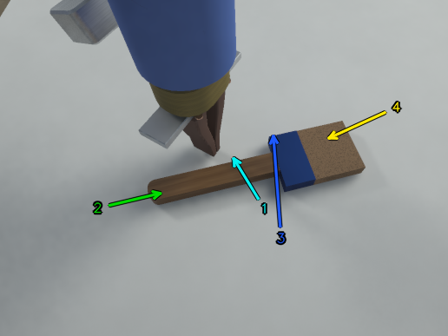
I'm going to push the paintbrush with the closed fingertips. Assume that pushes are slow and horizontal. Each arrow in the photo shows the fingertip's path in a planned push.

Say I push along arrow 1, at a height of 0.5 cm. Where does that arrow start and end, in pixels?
From (258, 198) to (233, 158)

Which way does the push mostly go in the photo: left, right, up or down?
up

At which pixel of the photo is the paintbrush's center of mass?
(276, 163)

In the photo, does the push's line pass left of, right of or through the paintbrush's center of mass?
Left of it

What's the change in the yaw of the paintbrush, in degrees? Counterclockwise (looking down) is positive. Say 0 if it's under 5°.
-23
